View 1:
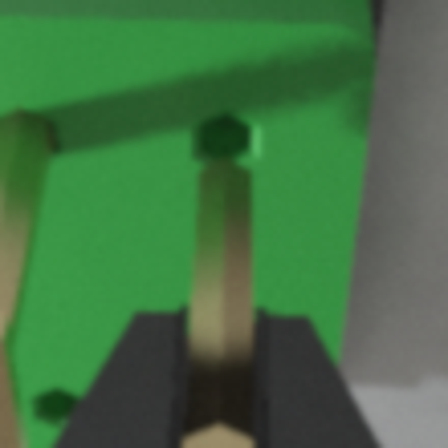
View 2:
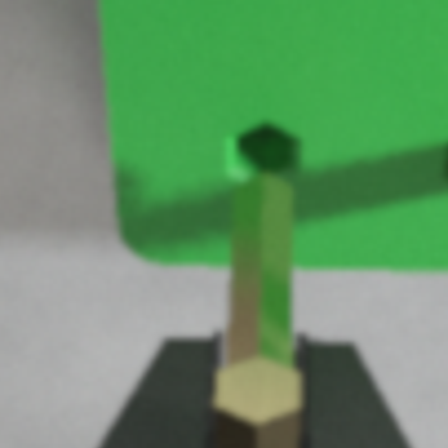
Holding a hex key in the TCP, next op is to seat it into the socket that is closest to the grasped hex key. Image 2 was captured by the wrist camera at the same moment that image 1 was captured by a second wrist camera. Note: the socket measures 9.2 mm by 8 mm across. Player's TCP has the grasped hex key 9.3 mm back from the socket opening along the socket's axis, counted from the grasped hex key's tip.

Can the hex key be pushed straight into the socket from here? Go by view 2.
Yes. It's lined up and straight, so guide it straight in.
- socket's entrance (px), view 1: (226, 143)
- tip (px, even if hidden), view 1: (225, 180)
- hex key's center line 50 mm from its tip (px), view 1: (218, 441)
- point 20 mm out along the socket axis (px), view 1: (224, 227)
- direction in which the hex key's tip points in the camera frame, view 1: [0.02, -0.74, 0.67]
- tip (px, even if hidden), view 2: (262, 197)
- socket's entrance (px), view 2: (263, 156)
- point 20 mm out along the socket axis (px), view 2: (261, 248)
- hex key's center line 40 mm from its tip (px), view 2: (257, 415)
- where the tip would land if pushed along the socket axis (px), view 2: (263, 156)
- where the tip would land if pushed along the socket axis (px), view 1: (226, 143)
